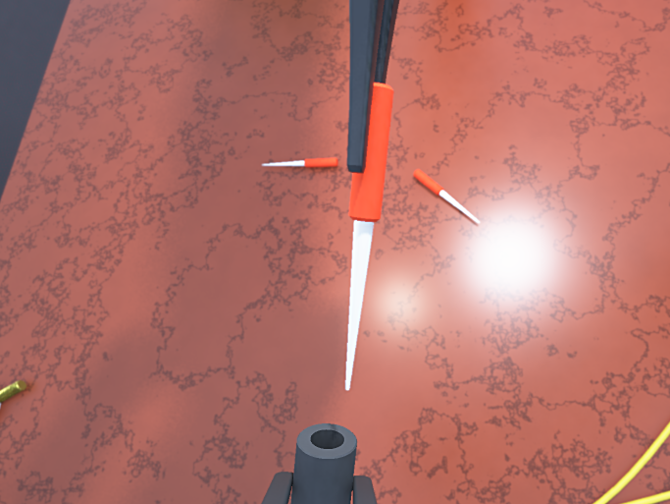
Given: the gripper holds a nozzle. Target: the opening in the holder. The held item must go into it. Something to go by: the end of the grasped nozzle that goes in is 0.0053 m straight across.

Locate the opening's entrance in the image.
[327, 438]

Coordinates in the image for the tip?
[347, 388]

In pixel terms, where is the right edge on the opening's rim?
[344, 440]

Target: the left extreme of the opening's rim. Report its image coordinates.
[310, 437]

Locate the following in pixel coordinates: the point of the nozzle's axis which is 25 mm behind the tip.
[356, 303]

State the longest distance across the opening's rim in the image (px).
34

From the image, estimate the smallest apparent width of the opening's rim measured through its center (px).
19

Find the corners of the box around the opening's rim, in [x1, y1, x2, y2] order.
[310, 429, 344, 449]

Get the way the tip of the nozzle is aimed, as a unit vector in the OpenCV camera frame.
[-0.11, 0.99, 0.12]

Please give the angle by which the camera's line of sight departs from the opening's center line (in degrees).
58.8

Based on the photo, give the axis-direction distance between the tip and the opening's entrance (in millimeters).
16.8

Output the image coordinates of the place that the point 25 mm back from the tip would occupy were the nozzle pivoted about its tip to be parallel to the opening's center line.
[356, 302]

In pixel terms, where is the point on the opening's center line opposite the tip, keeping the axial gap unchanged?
[333, 383]

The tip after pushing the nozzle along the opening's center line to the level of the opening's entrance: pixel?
[341, 445]

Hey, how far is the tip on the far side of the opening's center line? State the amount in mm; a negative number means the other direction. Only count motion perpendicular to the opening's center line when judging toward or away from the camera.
-2.7

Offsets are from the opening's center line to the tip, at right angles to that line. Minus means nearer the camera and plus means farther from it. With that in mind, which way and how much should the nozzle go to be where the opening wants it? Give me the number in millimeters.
+2.7 mm

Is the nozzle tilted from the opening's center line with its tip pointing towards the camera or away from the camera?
Away

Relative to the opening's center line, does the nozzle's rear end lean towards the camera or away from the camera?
Towards
